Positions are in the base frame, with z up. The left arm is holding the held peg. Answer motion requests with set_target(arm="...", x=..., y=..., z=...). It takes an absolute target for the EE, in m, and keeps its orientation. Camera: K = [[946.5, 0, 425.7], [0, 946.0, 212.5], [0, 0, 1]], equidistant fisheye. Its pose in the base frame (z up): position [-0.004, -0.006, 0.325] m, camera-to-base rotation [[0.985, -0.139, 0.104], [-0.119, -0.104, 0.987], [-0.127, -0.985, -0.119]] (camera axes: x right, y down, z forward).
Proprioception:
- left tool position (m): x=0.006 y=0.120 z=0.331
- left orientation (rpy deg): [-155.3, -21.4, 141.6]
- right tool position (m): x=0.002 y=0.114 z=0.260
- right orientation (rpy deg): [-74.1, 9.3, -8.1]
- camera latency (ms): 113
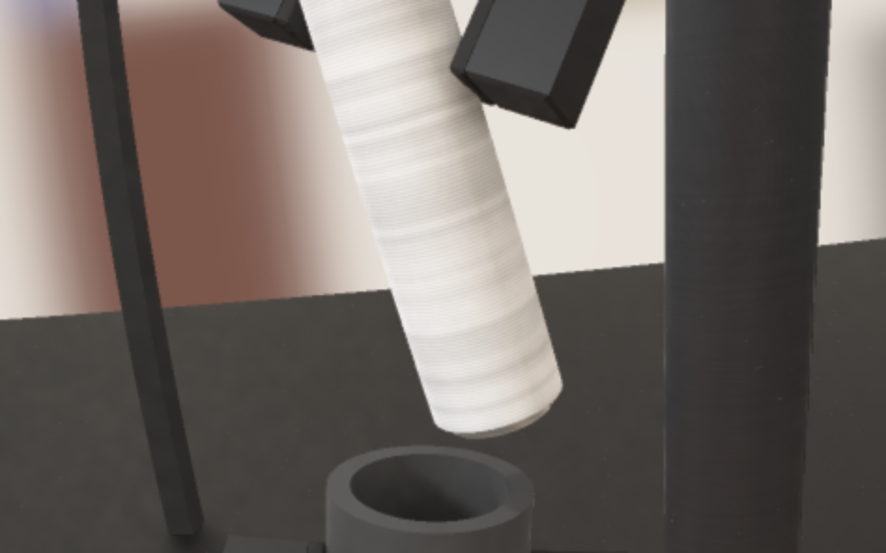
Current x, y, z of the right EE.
x=0.002 y=0.114 z=0.260
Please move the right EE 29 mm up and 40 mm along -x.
set_target(arm="right", x=-0.038, y=0.114, z=0.289)
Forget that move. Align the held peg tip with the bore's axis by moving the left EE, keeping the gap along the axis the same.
set_target(arm="left", x=-0.004, y=0.114, z=0.332)
